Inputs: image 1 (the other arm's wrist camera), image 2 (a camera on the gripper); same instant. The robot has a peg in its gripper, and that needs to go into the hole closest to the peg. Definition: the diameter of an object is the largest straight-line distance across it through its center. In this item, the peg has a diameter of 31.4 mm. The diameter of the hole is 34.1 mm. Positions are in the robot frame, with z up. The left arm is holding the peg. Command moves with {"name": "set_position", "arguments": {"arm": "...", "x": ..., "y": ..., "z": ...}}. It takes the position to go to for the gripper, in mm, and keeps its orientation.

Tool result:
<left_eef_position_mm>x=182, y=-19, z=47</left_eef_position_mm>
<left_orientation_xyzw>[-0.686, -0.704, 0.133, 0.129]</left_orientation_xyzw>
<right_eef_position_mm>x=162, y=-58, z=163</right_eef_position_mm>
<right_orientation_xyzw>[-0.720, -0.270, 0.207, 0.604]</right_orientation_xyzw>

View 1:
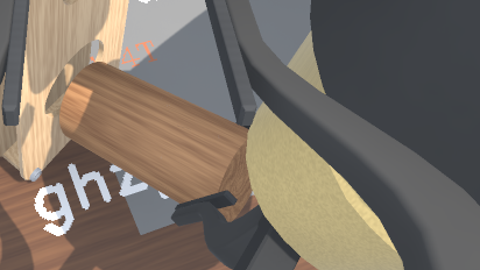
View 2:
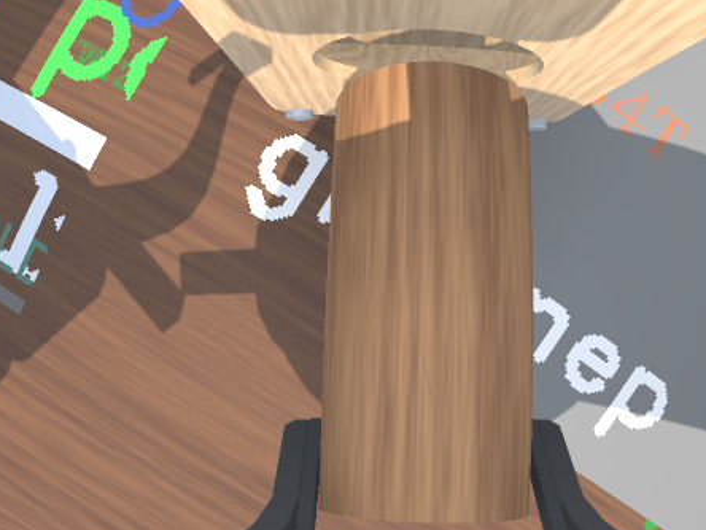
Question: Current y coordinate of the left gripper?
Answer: -19 mm
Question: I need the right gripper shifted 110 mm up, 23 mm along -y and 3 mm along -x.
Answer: {"name": "set_position", "arguments": {"arm": "right", "x": 159, "y": -81, "z": 273}}
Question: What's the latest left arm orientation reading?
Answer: [-0.686, -0.704, 0.133, 0.129]
